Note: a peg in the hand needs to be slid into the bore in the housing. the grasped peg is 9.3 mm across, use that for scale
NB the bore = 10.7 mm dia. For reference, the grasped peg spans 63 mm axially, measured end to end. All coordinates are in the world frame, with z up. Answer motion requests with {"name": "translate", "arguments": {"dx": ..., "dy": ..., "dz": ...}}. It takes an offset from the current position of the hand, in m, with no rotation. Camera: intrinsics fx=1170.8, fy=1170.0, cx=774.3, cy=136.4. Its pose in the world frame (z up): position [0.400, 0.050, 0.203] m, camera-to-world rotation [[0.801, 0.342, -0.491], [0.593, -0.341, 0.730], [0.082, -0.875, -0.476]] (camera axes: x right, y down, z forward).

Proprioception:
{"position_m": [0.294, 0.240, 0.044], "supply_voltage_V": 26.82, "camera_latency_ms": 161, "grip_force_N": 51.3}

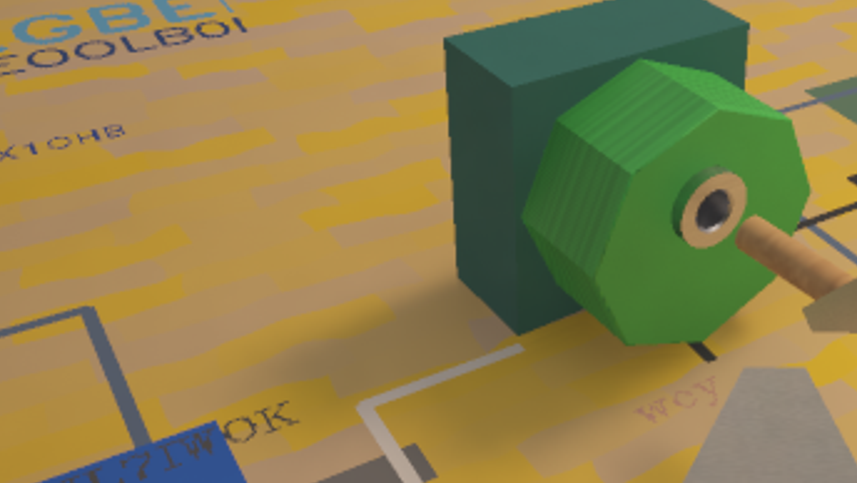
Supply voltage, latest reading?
26.82 V

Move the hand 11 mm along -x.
{"name": "translate", "arguments": {"dx": -0.011, "dy": 0.000, "dz": 0.000}}

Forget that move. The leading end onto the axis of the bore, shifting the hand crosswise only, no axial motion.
{"name": "translate", "arguments": {"dx": 0.000, "dy": -0.001, "dz": 0.000}}
